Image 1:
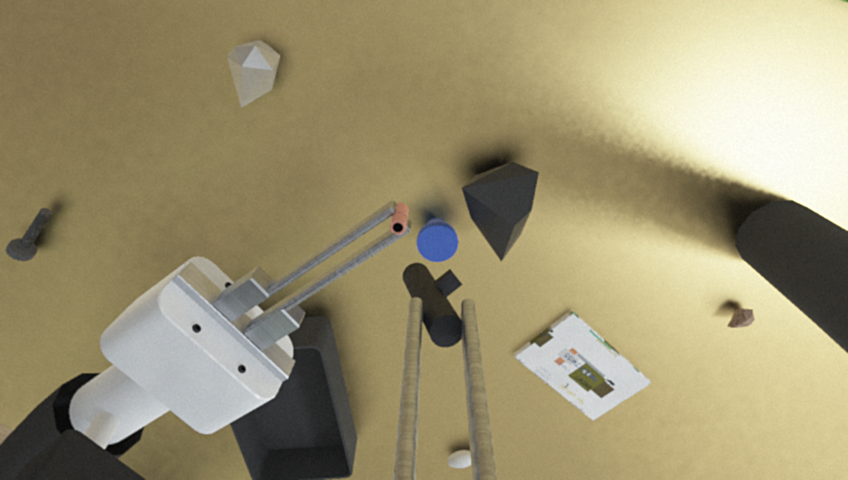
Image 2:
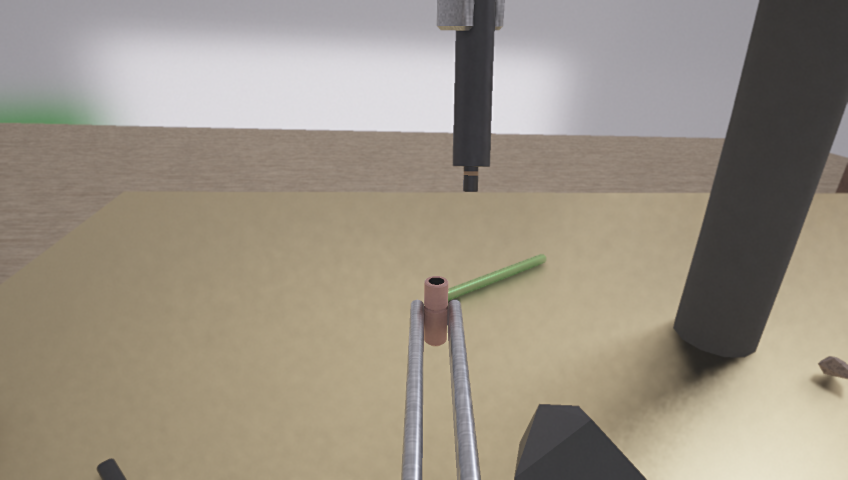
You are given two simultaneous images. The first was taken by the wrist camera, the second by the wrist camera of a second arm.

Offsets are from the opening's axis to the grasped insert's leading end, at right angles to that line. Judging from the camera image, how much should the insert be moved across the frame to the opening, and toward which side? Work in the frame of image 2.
10 mm toward the left
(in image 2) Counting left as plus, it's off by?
-10 mm
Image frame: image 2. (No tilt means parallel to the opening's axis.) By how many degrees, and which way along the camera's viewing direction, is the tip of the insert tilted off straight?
16.2° toward the camera
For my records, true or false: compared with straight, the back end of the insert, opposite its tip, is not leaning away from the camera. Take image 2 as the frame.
False
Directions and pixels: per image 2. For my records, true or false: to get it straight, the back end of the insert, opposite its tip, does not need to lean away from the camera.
True
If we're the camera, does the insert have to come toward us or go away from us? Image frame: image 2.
toward us
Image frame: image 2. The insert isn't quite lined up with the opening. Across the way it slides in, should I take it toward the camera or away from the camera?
toward
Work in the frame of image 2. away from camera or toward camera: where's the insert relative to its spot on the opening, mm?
away from camera, 4 mm
